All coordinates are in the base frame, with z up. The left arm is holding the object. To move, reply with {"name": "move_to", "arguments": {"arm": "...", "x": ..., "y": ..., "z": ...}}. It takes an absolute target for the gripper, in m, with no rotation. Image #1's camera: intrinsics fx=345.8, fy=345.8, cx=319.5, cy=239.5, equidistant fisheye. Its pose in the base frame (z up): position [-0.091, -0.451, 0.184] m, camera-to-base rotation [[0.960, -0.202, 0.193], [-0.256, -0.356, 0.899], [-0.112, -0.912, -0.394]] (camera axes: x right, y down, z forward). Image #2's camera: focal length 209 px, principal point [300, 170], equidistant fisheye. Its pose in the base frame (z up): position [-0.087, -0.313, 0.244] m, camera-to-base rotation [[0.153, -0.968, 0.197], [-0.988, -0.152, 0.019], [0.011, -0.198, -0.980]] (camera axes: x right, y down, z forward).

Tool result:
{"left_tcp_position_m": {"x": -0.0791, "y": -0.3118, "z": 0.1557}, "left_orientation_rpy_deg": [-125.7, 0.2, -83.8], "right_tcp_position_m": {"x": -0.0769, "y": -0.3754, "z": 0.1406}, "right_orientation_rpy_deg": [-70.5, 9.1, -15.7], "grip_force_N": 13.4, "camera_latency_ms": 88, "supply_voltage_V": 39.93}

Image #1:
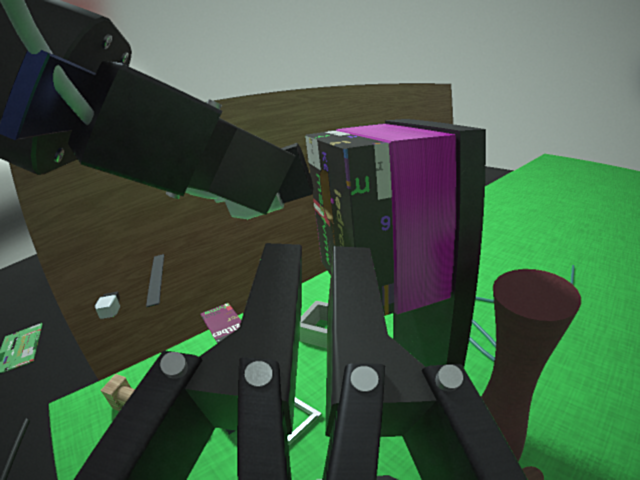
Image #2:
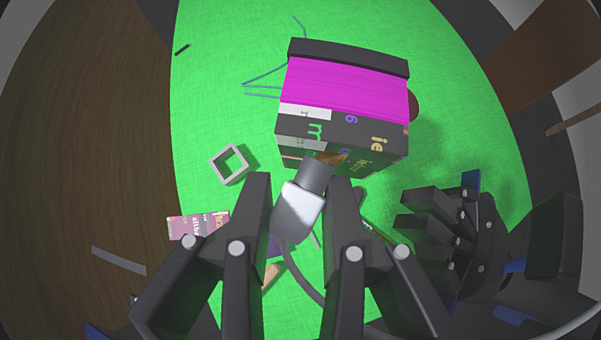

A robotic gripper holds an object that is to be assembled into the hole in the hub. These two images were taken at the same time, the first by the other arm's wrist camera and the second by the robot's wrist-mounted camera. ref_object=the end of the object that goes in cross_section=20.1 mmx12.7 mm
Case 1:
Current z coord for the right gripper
0.1406 m
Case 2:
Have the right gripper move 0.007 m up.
{"name": "move_to", "arguments": {"arm": "right", "x": -0.0769, "y": -0.3754, "z": 0.1476}}
